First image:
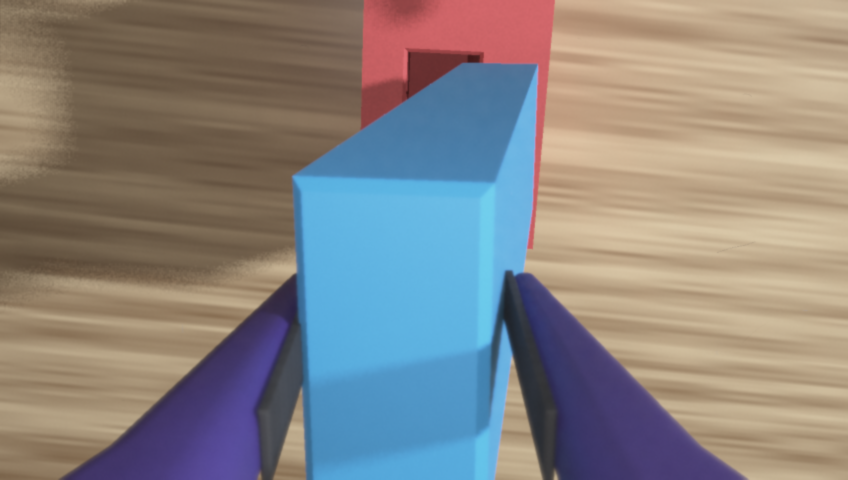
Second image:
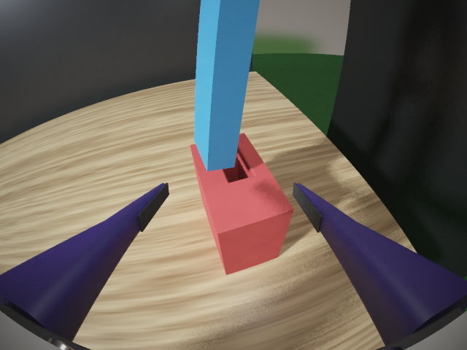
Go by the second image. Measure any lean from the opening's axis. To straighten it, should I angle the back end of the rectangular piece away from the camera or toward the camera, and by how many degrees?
Toward the camera, 2 degrees
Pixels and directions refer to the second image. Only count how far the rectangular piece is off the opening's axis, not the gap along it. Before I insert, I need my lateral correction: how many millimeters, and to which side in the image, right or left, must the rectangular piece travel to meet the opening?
15.2 mm, right
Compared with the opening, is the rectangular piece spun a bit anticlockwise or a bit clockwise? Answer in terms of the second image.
anticlockwise
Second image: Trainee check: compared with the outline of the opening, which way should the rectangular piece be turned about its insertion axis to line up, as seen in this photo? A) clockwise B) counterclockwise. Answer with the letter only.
A
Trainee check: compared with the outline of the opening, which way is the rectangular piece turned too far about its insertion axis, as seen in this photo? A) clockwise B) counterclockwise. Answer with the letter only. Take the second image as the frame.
B
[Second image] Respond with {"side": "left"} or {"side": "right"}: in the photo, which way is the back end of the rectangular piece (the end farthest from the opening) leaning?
{"side": "right"}
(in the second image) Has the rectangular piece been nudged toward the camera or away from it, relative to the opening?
Toward it
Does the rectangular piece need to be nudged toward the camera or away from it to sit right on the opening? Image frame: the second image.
Away from it
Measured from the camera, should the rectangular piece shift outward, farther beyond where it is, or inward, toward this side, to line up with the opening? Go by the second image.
Outward
